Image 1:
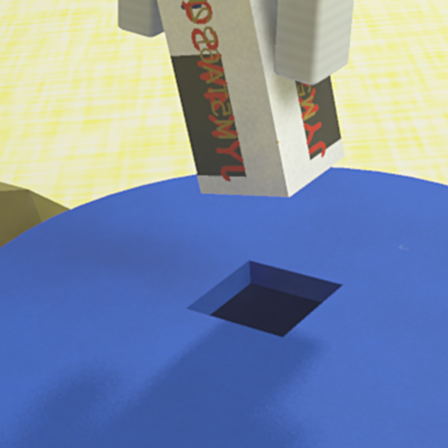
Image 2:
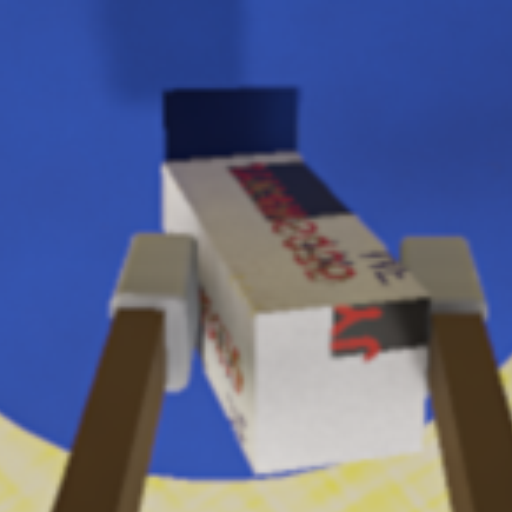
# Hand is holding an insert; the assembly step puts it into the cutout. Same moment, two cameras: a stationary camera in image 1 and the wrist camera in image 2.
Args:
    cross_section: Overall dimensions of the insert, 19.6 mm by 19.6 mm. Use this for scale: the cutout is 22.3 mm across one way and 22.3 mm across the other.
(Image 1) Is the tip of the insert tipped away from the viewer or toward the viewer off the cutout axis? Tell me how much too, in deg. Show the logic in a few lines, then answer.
If it were straight, the insert would be seen about 66° from end-on
It's seen about 71° from end-on
Its back end leans 71 - 66 = 5° away from the viewer, so its tip points toward the viewer
Final answer: 5° toward

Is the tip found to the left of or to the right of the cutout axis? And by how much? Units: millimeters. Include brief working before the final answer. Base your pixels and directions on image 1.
Tip at (273, 174), cutout at (264, 296)
Gap along the axis ≈ 25.7 mm
Pushed straight in, it lands at (279, 294)
Its miss has a component of 15.0 px to the right
Scale that way ≈ 5.12 px/mm
Offset = 15.0 / 5.12 = 2.9 mm
Final answer: 2.9 mm right

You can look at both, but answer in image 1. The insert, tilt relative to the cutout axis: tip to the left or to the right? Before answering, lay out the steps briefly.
Tip at (273, 174)
30 mm back along its center line: (241, 16)
If it were straight, that would be at (264, 17)
The difference has a component of 23.2 px to the left
At about 5.73 px/mm, that's 23.2 / 5.73 = 4.0 mm
Its back end leans asin(4.0 / 30) = 8° that way, so its tip points to the right
Final answer: Right
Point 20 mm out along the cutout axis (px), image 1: (259, 204)
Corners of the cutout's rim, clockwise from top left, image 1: (185, 308), (249, 260), (343, 284), (282, 337)
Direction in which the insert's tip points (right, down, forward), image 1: [0.22, 0.90, 0.37]
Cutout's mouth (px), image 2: (232, 154)
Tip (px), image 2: (230, 222)
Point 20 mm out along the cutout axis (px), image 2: (242, 195)
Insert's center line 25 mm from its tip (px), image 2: (276, 289)
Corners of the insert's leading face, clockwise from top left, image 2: (163, 163), (296, 152), (294, 277), (167, 290)
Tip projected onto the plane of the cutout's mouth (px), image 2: (219, 166)

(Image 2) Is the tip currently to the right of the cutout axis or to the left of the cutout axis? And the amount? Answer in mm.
2.5 mm left

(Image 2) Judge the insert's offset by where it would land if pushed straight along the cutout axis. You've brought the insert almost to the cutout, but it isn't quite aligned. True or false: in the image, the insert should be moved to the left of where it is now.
False
